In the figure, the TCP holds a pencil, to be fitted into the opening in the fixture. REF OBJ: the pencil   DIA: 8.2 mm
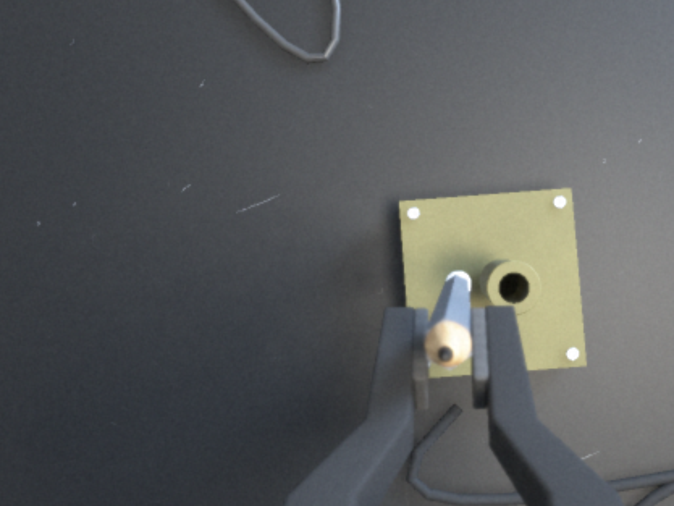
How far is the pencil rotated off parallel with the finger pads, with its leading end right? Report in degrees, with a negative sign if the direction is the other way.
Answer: 1

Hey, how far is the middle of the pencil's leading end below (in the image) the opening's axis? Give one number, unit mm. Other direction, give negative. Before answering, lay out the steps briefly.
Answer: Leading end at (457, 283), opening at (514, 287)
Gap along the axis ≈ 6.2 mm
Pushed straight in, it lands at (457, 282)
Its miss has a component of 4.9 px up in the image
Scale that way ≈ 3.02 px/mm
Offset = 4.9 / 3.02 = 1.6 mm
=> -1.6

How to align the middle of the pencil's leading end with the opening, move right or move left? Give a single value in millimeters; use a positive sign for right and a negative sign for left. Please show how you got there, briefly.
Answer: Leading end at (457, 283), opening at (514, 287)
Gap along the axis ≈ 6.2 mm
Pushed straight in, it lands at (457, 282)
Its miss has a component of 56.3 px left
Scale that way ≈ 3.01 px/mm
Offset = 56.3 / 3.01 = 18.7 mm
=> 18.7

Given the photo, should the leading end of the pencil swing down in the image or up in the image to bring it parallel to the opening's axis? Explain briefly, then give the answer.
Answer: Leading end at (457, 283)
50 mm back along its center line: (455, 297)
If it were straight, that would be at (460, 291)
The difference has a component of 6.5 px down in the image
At about 3.85 px/mm, that's 6.5 / 3.85 = 1.7 mm
Its tail end leans asin(1.7 / 50) = 2° that way, so its leading end points up in the image
=> Down

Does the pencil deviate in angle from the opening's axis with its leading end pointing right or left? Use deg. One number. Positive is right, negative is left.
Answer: 1
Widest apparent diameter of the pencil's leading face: 19 px
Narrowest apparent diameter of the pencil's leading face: 19 px
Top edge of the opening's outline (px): (513, 272)
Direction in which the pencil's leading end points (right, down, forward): [0.04, 0.02, 1.00]
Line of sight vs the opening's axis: 5°
